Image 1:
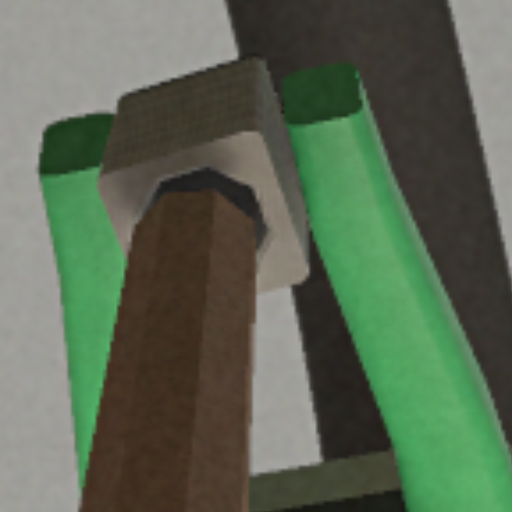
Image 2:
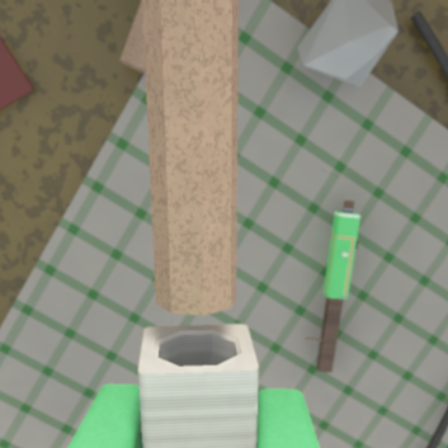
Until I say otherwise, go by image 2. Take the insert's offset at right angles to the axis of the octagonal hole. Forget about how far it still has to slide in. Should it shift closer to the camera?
Yes
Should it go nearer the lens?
Yes
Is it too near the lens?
No
